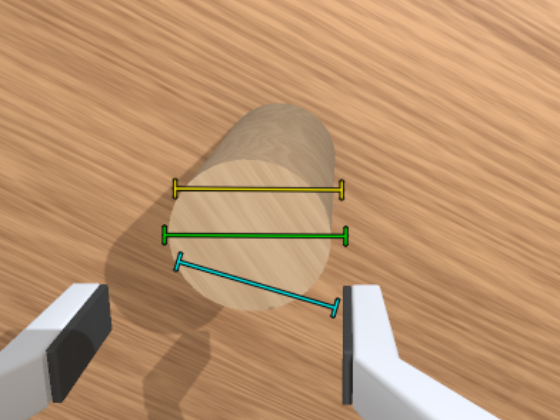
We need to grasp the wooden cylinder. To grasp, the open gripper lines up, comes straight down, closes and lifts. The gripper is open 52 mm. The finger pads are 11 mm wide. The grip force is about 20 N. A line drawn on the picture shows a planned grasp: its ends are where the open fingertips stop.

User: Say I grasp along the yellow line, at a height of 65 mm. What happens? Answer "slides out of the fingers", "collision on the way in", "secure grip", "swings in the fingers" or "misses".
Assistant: secure grip
